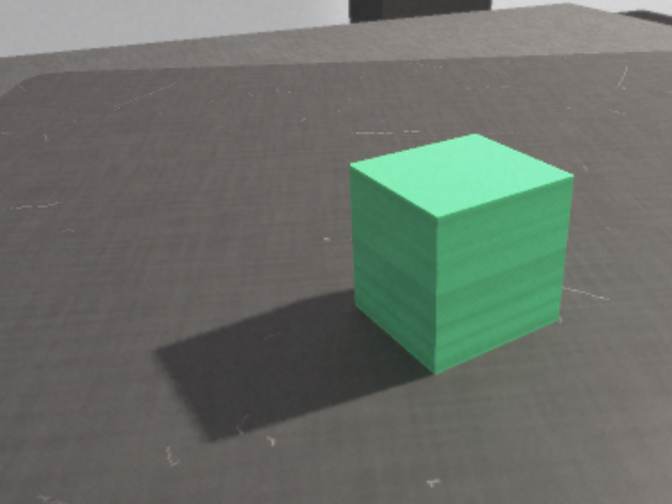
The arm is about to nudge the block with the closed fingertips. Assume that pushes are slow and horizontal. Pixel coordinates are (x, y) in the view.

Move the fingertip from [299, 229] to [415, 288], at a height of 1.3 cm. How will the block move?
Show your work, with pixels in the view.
In the view, it goes mostly right.
The center of mass is at [457, 244]. Projected to the push's height, it's at [456, 269].
The push's line passes below the center of mass.
Pushing right, below the center of mass, turns it counterclockwise.
Answer: It slides, and turns counterclockwise by about 40° (seen from above).
